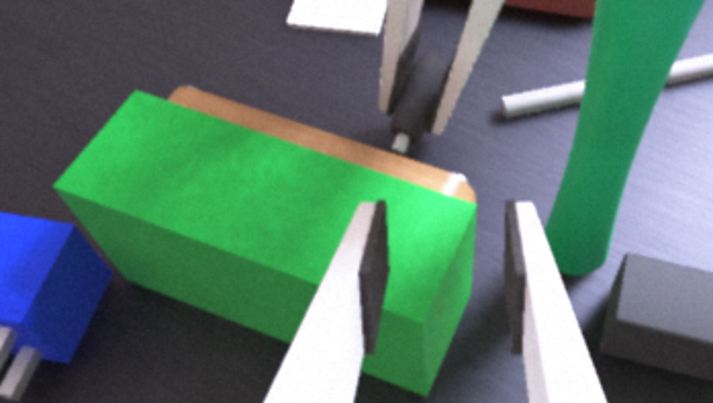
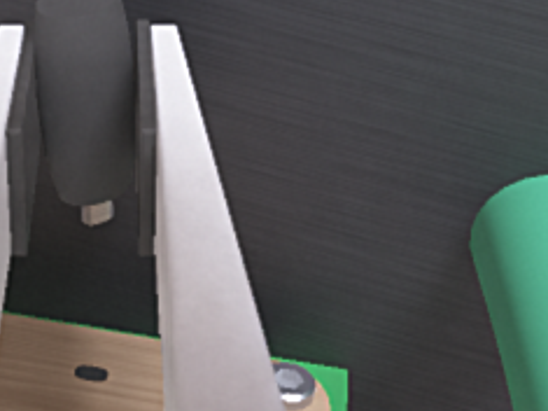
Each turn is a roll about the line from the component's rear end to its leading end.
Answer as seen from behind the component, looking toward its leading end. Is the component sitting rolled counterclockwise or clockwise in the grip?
Counterclockwise
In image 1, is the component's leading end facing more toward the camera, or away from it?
Toward
